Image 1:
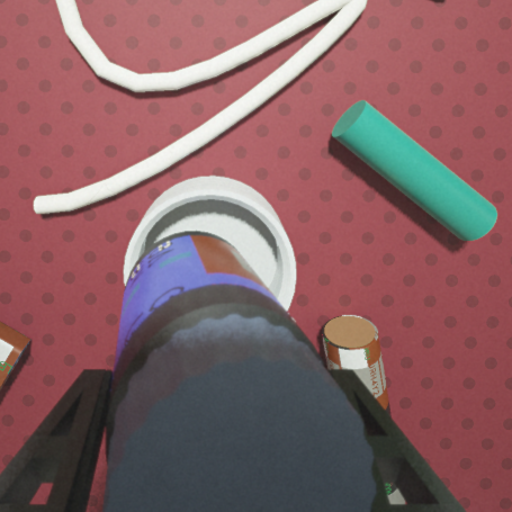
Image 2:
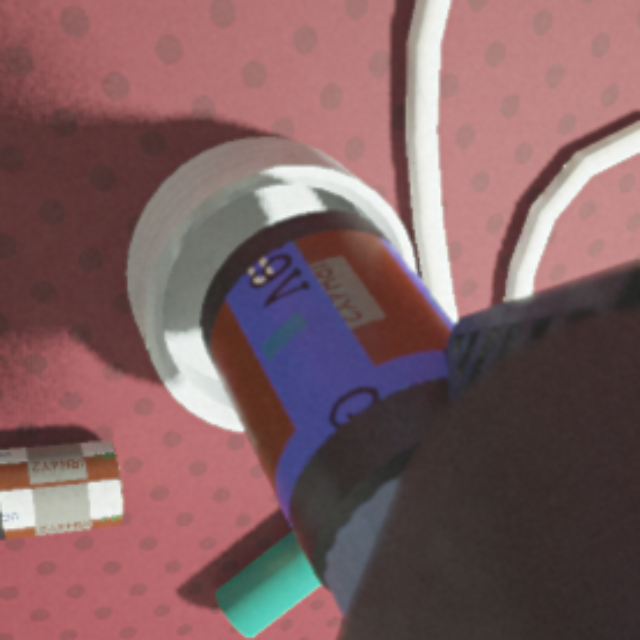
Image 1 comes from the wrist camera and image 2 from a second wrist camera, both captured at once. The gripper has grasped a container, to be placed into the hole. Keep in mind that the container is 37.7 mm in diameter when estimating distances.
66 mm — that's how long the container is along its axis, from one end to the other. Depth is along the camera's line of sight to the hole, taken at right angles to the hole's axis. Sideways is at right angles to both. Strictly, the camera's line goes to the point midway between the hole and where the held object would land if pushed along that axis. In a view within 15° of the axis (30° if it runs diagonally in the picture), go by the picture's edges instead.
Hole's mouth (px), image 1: [209, 274]
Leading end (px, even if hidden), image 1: [189, 294]
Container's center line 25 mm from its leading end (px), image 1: [201, 338]
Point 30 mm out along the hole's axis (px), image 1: [207, 335]
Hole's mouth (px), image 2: [287, 313]
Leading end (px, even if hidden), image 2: [298, 300]
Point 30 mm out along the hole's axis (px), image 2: [345, 392]
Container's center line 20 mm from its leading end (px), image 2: [344, 373]
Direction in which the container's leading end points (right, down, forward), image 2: [-0.40, -0.73, 0.55]
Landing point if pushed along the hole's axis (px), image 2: [285, 282]
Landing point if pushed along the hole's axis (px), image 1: [191, 281]
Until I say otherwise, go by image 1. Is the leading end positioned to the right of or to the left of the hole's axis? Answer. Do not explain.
Left
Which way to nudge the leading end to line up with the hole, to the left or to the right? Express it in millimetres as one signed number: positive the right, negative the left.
5.6
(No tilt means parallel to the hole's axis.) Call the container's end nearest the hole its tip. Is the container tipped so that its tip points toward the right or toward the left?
Its tip points toward the left.
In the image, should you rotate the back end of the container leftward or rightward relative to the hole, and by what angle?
Leftward, 10°
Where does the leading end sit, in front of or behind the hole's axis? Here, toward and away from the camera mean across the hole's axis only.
Behind
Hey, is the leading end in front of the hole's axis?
No
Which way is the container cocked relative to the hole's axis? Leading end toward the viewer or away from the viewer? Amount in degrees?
Away, 8°
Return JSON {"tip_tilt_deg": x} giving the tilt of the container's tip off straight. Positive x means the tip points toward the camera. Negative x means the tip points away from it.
{"tip_tilt_deg": -8}
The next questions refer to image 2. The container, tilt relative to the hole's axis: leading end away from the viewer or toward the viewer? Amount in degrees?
Toward, 12°
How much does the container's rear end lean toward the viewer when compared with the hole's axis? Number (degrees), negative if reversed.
-12
